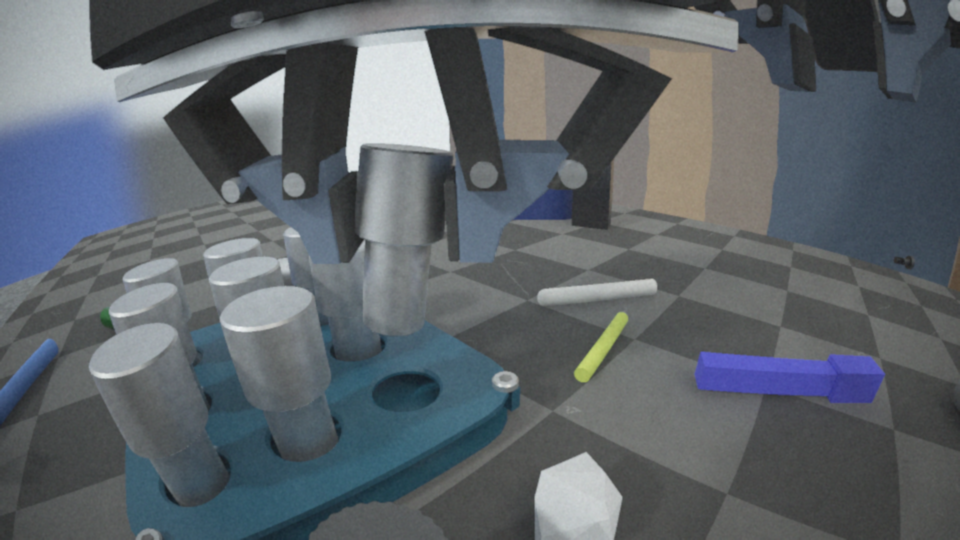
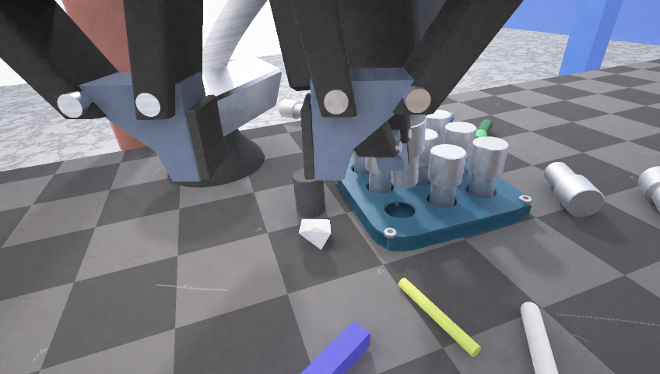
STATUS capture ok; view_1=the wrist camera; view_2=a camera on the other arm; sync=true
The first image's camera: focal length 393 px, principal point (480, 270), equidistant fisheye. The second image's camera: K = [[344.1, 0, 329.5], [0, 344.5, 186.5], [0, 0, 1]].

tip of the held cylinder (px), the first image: (393, 323)
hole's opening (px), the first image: (405, 387)
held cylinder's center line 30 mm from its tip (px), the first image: (402, 193)
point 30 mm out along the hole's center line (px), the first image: (391, 275)
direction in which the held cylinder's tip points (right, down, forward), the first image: [-0.14, 0.93, 0.34]
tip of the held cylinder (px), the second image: (404, 181)
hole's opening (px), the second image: (400, 208)
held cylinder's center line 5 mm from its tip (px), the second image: (404, 174)
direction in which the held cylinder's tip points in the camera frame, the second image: [0.12, 0.77, 0.62]
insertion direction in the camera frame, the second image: [0.05, 0.86, 0.51]
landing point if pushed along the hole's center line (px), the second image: (402, 207)
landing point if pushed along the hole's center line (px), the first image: (401, 384)
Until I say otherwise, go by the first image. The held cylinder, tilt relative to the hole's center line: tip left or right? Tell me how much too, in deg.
left, 8.6°
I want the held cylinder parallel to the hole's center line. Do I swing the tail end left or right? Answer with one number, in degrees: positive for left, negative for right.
8.6
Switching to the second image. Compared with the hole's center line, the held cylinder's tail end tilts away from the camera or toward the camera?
toward
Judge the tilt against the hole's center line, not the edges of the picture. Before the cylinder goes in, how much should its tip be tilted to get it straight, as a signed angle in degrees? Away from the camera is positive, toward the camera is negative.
-8.7°
